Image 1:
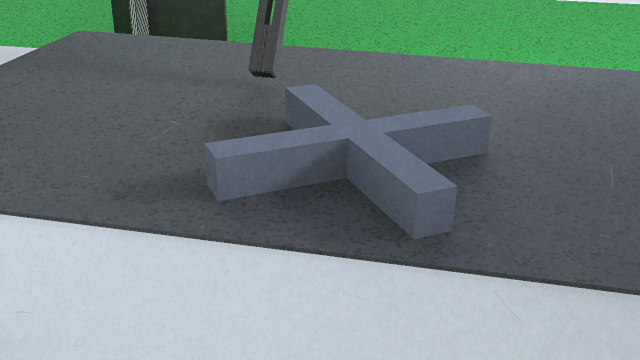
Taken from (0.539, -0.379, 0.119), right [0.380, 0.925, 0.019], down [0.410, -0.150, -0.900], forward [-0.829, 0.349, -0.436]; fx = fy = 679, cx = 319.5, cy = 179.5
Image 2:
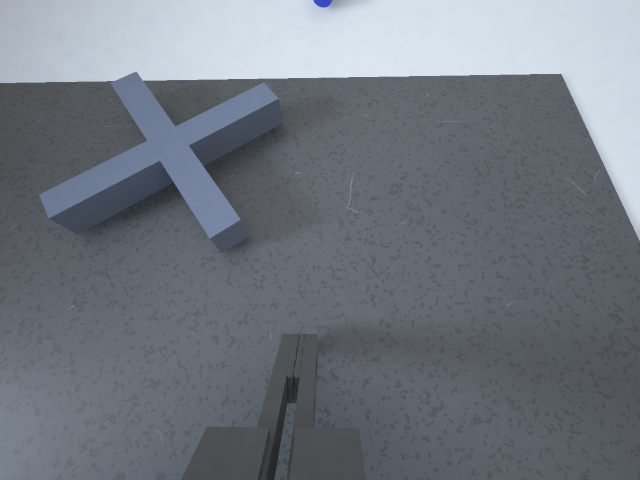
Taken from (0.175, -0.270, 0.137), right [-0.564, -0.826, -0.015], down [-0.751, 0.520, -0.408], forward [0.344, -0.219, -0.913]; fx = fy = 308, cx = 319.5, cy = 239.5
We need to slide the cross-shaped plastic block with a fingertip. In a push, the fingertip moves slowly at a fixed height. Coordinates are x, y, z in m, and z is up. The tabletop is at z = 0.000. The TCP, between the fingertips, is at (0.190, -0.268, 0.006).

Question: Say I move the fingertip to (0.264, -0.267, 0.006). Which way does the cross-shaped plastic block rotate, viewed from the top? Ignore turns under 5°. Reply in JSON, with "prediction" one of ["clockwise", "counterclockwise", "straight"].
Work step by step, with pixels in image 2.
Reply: The push goes from (300, 344) to (215, 214).
In image 2, it goes mostly up.
The center of mass is at (175, 154).
The push's line passes through the center of mass.
Pushing up, through the center of mass, slides it with almost no turn.
Answer: {"prediction": "straight"}
